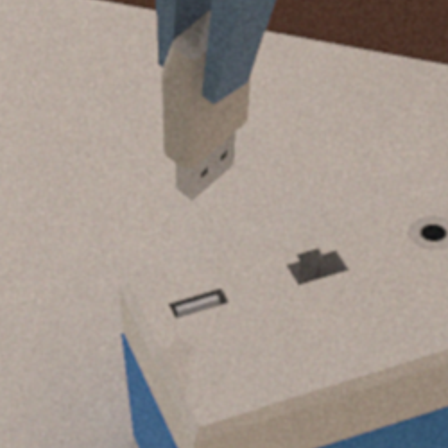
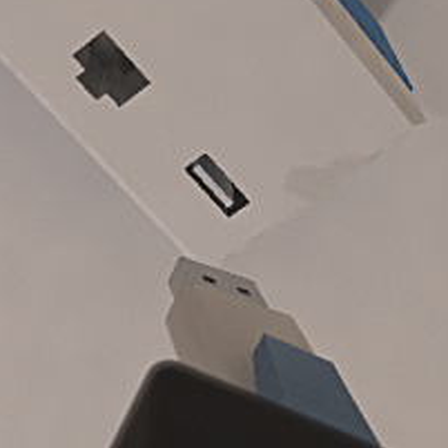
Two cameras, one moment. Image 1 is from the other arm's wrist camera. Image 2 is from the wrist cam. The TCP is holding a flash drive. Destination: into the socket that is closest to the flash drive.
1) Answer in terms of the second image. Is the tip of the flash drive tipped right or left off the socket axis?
Left

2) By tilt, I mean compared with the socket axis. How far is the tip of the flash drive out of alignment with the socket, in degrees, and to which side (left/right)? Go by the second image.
12 degrees, left

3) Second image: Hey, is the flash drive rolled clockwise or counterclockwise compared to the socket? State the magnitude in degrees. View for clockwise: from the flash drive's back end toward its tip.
Counterclockwise, 26 degrees

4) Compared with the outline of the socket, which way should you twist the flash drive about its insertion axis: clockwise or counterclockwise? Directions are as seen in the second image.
Twist it clockwise.

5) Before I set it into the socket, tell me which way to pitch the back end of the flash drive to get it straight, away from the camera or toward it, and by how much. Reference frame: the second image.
Away from the camera by 6°

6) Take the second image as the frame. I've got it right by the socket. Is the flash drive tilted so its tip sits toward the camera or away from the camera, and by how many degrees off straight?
Tip away from the camera, 6°

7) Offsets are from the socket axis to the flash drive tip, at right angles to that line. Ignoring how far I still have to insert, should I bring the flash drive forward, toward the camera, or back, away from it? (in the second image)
I should bring it back.
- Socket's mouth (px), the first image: [198, 303]
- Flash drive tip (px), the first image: [205, 176]
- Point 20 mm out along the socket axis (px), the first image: [195, 232]
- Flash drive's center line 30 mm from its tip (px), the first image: [207, 66]
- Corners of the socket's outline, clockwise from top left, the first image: [167, 303], [221, 287], [229, 302], [175, 318]
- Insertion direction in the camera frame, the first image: [0.08, 0.58, 0.81]
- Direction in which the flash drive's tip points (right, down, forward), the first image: [0.05, 0.38, 0.92]
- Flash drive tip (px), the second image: [210, 281]
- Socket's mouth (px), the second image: [217, 185]
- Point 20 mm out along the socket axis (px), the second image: [219, 245]
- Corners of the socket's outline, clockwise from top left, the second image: [183, 168], [205, 152], [250, 202], [228, 218]
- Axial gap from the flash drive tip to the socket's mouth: 33 mm
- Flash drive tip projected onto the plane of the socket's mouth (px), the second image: [208, 175]
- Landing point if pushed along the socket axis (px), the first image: [209, 300]
